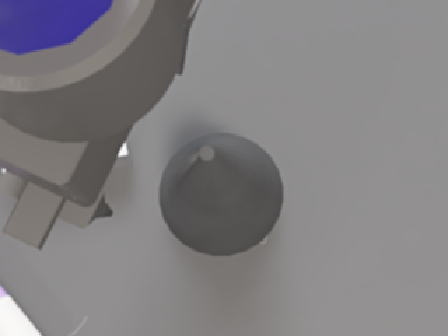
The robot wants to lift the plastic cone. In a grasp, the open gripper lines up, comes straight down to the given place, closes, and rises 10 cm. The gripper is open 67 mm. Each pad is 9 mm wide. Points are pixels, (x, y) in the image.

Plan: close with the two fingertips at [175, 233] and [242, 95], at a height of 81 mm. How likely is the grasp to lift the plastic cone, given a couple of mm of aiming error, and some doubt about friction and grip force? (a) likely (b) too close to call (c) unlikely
a
